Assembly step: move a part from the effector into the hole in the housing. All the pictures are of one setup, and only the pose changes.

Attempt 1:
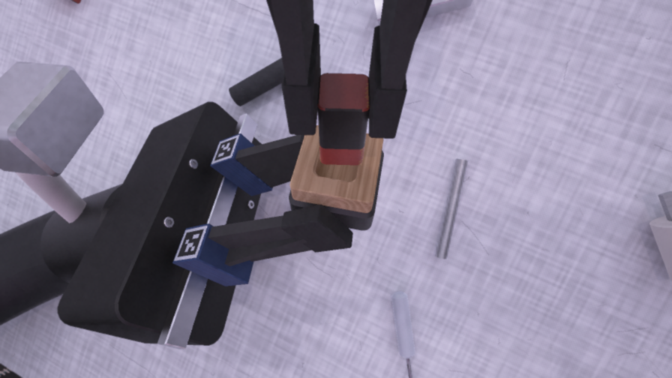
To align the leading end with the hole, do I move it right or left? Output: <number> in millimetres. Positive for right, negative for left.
-1
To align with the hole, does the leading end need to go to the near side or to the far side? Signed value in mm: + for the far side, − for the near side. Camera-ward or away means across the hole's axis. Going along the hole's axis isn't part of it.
2
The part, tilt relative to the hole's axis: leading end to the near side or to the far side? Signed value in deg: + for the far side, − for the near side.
0
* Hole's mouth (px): x=338, y=160
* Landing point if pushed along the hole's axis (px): x=340, y=164
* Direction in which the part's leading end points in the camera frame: [-0.01, 0.50, 0.87]
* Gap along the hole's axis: 10 mm

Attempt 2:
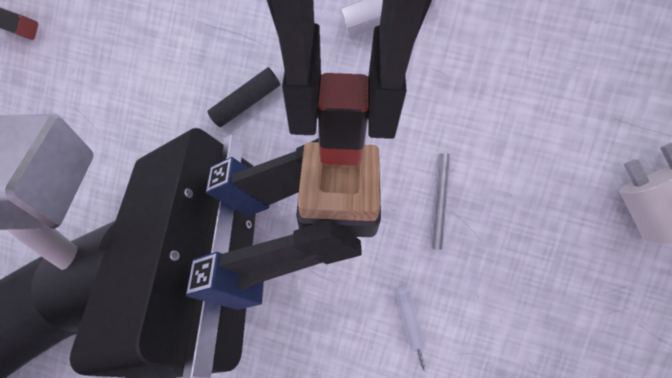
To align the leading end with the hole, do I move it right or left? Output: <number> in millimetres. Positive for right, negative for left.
0
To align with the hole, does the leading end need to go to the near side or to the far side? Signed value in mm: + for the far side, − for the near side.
0
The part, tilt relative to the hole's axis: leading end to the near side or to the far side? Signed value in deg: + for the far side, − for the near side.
0
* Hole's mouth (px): x=340, y=174
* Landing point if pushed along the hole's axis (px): x=340, y=174
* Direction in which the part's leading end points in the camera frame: [-0.01, 0.50, 0.87]
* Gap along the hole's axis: 17 mm

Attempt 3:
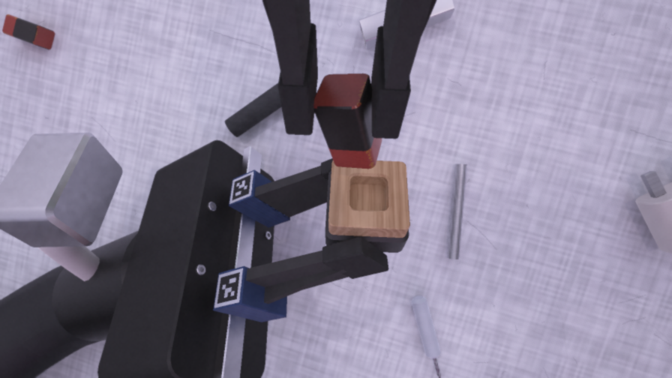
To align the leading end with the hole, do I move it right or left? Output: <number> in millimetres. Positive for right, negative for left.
6
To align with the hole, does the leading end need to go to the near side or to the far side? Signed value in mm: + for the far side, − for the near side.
-2
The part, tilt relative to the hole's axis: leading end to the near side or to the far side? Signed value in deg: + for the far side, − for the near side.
-3
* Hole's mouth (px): x=369, y=191
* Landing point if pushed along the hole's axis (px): x=354, y=185
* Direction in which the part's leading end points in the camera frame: [0.24, 0.56, 0.79]
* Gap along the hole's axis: 23 mm

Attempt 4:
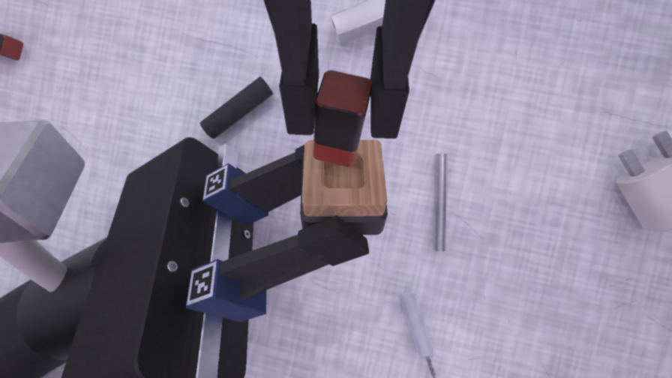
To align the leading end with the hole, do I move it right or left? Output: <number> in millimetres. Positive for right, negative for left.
3
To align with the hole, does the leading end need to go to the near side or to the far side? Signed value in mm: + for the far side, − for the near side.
0
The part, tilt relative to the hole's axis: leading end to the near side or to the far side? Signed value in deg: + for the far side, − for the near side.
4
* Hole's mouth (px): x=343, y=170
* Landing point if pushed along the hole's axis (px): x=336, y=170
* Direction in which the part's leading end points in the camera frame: [-0.08, 0.48, 0.88]
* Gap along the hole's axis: 14 mm

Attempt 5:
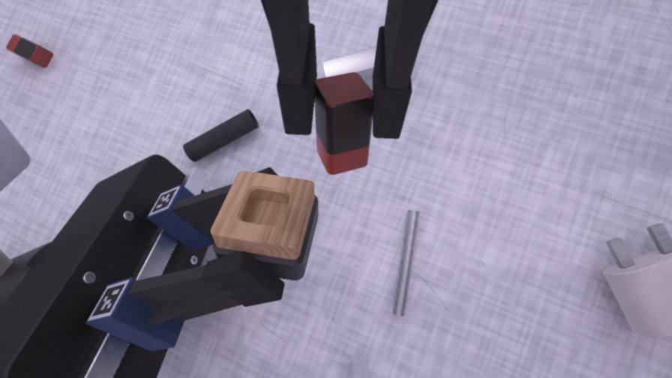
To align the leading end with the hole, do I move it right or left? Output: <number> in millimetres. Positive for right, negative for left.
-28
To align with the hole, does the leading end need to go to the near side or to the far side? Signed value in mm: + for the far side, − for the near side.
-5
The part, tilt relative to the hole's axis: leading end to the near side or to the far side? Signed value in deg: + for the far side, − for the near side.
-1
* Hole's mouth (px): x=265, y=205
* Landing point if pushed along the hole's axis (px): x=339, y=191
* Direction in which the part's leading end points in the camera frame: [-0.01, 0.65, 0.76]
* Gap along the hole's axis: 18 mm

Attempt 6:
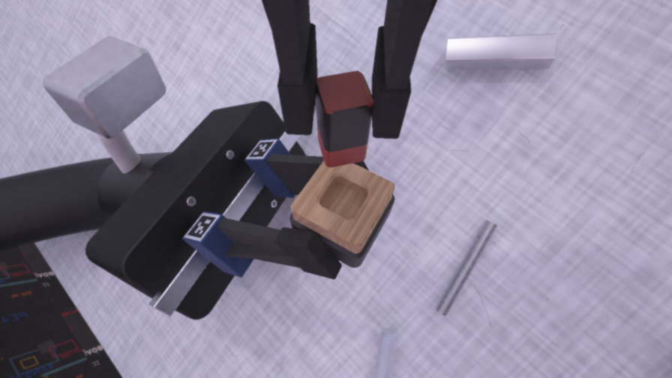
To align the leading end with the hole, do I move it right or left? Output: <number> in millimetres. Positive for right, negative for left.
2
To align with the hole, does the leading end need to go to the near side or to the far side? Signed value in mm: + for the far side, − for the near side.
-8
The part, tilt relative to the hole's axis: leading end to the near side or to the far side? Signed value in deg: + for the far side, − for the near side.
0
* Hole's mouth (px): x=343, y=195
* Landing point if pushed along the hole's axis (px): x=340, y=178
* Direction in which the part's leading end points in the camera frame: [-0.01, 0.50, 0.87]
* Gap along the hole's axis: 20 mm
